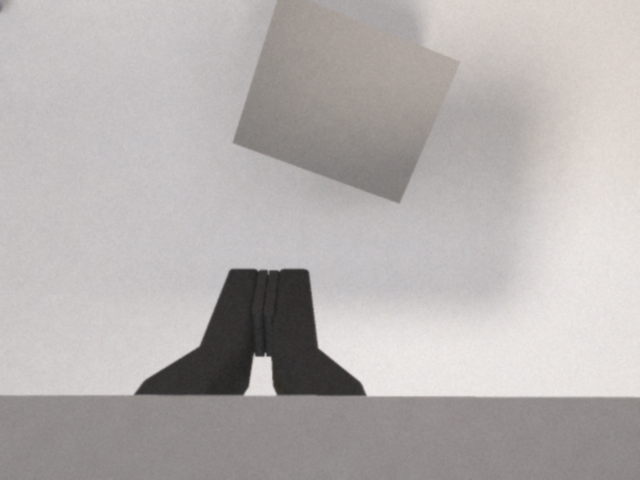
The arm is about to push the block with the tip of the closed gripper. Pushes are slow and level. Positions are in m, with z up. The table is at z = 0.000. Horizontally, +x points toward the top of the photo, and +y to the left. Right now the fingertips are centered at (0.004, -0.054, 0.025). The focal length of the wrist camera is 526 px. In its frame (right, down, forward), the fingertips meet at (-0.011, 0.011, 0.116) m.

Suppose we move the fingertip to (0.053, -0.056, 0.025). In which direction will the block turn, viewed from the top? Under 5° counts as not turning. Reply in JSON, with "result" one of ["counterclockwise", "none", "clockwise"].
{"result": "clockwise"}
